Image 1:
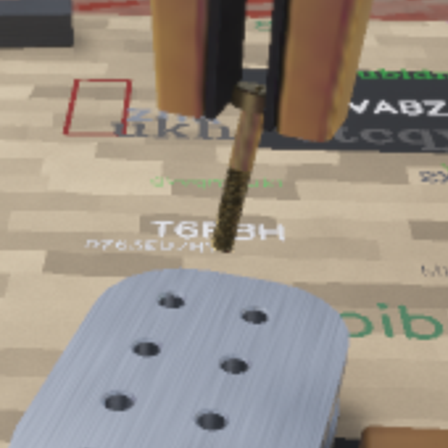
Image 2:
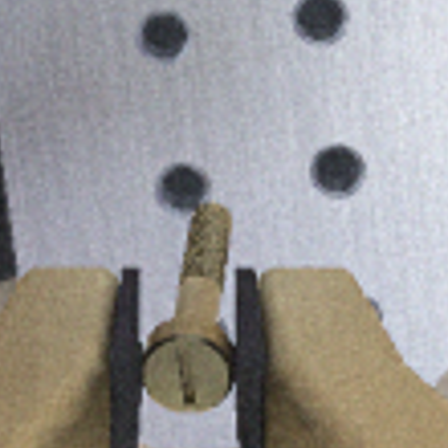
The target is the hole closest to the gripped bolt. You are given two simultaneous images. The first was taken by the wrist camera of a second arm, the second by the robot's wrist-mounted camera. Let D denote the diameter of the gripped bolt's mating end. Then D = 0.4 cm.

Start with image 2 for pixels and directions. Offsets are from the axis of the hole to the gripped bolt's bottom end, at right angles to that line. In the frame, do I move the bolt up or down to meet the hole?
down
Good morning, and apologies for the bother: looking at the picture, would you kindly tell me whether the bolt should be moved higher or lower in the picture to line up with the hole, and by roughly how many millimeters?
Lower, by 3 mm
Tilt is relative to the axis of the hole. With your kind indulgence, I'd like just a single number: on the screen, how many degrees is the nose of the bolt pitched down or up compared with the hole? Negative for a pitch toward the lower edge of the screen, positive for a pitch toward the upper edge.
+13.6°
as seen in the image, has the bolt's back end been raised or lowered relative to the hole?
it's been lowered.
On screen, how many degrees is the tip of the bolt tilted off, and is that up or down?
13.6°, up
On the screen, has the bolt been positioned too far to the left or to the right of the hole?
It has been positioned too far to the right.
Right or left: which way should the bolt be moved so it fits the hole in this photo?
left
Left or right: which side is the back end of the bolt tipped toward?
Left
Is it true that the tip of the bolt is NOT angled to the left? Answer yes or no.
yes
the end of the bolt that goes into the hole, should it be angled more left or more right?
left
